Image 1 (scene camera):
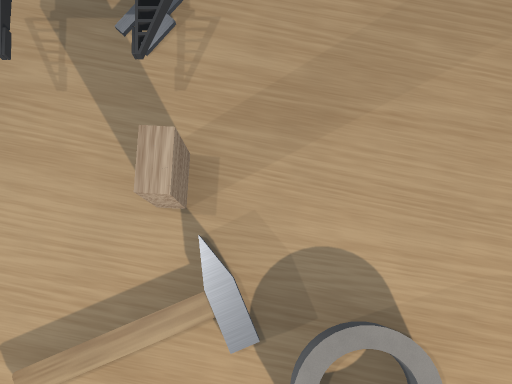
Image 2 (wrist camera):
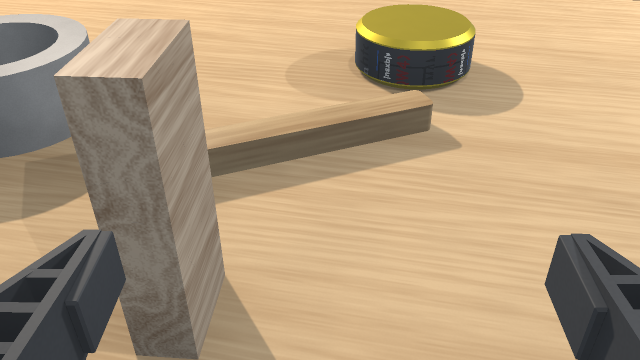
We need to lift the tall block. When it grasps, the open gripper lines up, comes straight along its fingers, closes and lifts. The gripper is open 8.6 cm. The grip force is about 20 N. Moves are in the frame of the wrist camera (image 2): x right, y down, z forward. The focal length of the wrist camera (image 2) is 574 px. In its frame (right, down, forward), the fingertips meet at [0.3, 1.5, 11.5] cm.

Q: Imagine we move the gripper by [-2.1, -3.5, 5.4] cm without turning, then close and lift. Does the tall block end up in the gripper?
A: No.
